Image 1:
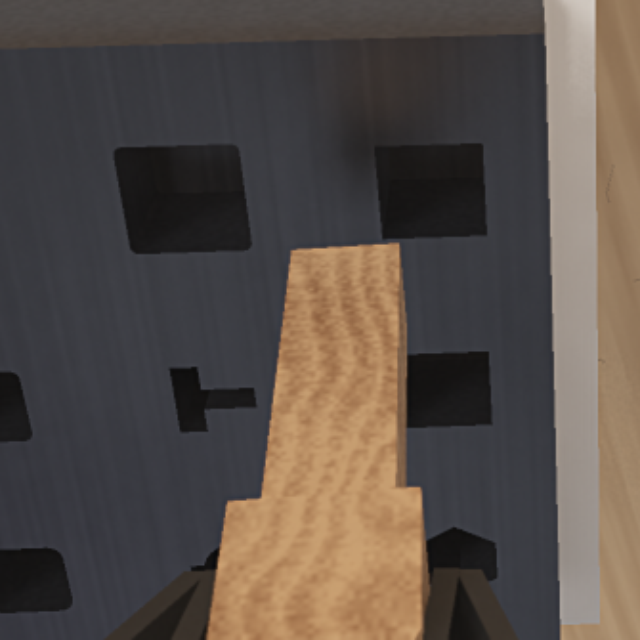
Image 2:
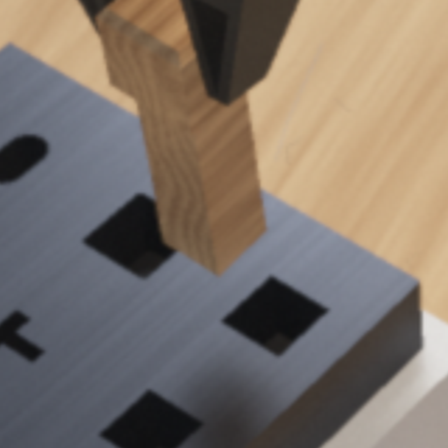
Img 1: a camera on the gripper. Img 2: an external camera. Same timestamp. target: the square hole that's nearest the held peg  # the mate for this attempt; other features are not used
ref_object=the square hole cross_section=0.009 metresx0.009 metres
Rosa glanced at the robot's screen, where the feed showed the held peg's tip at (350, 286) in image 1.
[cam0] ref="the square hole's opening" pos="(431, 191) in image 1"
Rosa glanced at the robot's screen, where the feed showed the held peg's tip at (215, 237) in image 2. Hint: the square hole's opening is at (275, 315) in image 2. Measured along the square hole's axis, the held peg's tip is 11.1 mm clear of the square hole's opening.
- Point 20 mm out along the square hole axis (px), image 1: (418, 329)
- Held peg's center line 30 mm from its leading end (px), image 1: (331, 590)
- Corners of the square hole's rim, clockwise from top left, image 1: (374, 146), (482, 143), (487, 235), (382, 239)
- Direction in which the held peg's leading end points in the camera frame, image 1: [-0.10, -0.52, 0.85]
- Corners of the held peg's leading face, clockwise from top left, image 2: (164, 243), (212, 197), (267, 232), (219, 278)
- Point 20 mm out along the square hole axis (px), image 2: (261, 195)
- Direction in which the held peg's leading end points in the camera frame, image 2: [-0.02, 0.61, 0.79]
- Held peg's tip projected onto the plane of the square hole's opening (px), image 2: (224, 302)
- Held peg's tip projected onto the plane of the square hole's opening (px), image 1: (363, 214)
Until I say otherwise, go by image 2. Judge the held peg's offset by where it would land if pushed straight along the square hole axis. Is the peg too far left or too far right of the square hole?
left
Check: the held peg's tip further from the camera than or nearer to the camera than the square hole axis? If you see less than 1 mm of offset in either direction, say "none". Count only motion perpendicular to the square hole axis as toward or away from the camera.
Further
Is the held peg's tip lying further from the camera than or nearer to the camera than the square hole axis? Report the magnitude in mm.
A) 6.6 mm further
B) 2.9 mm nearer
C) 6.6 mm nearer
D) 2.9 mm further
D
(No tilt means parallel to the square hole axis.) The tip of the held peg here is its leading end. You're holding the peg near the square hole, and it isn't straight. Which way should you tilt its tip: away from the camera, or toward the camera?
toward
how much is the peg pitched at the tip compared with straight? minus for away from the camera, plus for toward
-5°
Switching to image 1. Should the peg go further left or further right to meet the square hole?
right
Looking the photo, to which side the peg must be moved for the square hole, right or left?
Right
